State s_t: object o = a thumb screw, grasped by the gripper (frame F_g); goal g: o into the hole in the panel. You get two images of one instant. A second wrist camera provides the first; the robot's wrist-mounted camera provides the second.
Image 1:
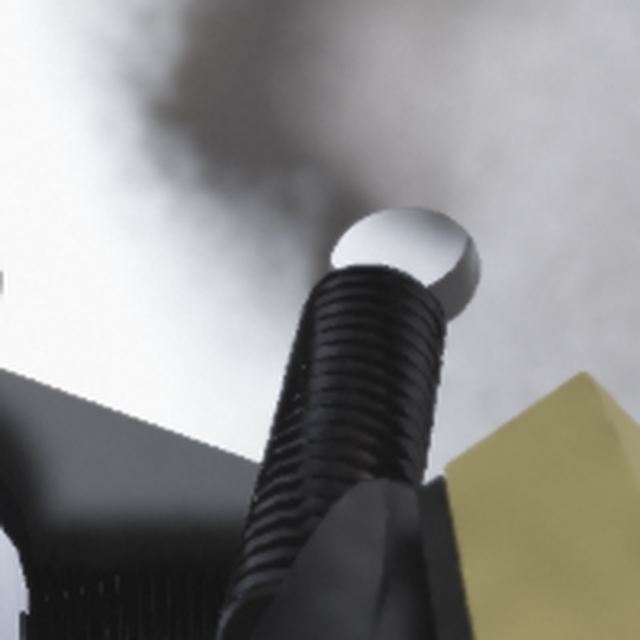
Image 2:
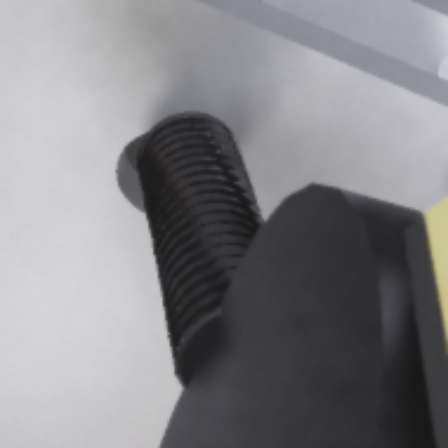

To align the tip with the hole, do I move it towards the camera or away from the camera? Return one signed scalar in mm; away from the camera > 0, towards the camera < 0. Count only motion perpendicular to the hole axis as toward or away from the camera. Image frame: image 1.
-3
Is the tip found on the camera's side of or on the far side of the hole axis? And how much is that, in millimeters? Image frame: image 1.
Far side, 3 mm
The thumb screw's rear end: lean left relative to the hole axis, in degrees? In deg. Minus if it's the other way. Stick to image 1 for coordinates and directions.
13
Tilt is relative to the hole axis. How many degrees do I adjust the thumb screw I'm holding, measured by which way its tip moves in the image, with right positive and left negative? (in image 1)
-13°
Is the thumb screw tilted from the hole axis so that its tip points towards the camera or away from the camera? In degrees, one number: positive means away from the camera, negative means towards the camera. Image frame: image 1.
0
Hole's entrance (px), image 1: [404, 272]
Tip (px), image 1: [374, 319]
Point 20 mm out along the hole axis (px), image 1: [443, 459]
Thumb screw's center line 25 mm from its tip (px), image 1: [319, 584]
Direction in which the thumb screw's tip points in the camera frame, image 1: [0.23, -0.47, 0.85]
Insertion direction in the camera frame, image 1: [0.02, -0.43, 0.90]
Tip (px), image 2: [187, 155]
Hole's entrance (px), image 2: [168, 175]
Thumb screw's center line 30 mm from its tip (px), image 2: [241, 358]
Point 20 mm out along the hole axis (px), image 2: [144, 311]
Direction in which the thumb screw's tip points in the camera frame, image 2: [-0.15, -0.33, 0.93]
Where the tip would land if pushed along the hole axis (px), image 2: [188, 149]
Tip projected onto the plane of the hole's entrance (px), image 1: [372, 310]
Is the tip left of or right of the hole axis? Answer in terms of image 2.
Right
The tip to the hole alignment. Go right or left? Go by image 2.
Left
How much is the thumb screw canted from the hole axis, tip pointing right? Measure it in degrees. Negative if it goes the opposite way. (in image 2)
-12
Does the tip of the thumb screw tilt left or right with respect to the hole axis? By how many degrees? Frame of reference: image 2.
Left, 12°
